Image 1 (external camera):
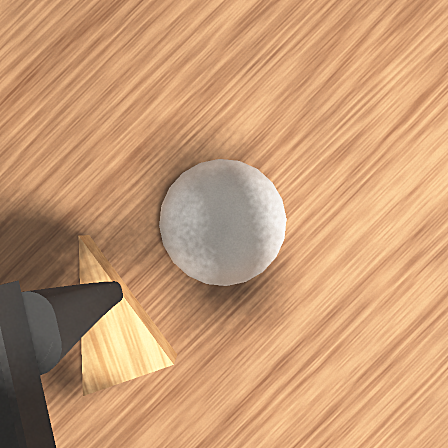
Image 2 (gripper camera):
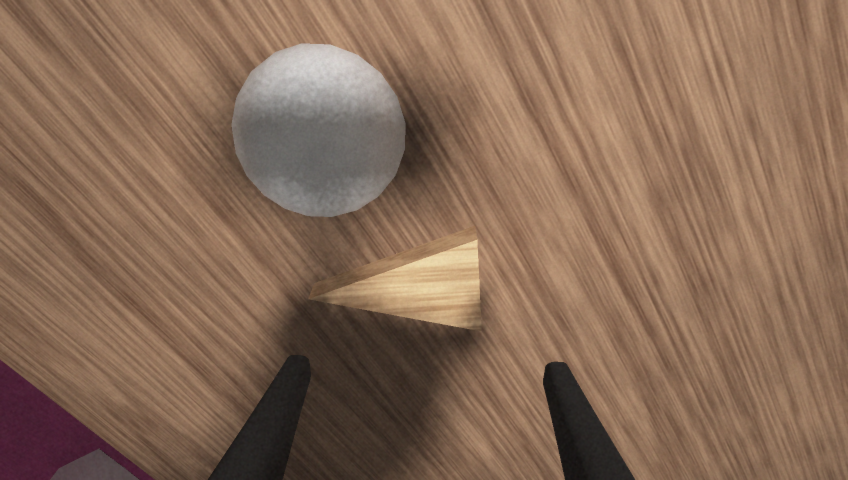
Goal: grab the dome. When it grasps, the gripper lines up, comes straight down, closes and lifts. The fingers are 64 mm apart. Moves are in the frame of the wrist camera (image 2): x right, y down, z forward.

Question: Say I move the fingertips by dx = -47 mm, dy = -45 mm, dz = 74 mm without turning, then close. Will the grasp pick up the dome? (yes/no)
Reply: no
